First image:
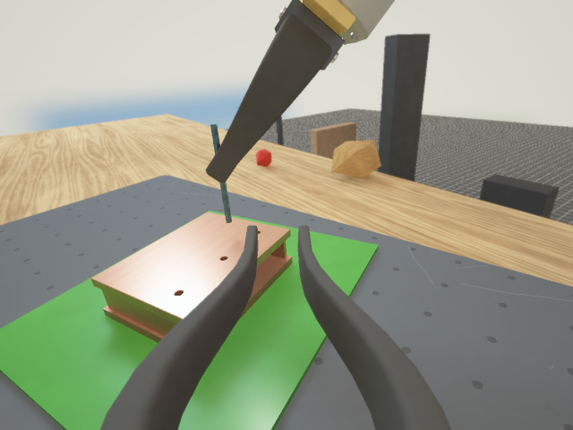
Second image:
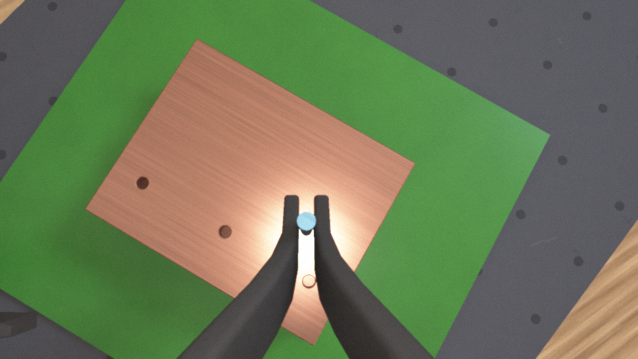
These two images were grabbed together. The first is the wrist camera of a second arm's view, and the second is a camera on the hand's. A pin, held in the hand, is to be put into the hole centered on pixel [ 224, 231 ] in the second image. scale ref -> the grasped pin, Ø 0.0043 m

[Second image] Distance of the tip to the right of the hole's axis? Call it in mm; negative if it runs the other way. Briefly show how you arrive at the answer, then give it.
Tip at (306, 230), hole at (224, 231)
Gap along the axis ≈ 10.5 mm
Pushed straight in, it lands at (306, 231)
Its miss has a component of 81.7 px to the right
Scale that way ≈ 2.56 px/mm
Offset = 81.7 / 2.56 = 31.9 mm
So: +31.9
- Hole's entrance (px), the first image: (223, 258)
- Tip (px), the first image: (229, 221)
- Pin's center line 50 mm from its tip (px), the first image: (218, 153)
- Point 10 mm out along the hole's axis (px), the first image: (221, 244)
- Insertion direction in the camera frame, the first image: [0.07, 0.90, 0.42]
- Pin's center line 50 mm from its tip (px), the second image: (306, 224)
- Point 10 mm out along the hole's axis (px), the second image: (220, 230)
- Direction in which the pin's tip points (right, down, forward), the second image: [-0.03, 0.14, 0.99]
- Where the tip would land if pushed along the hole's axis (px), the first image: (231, 234)
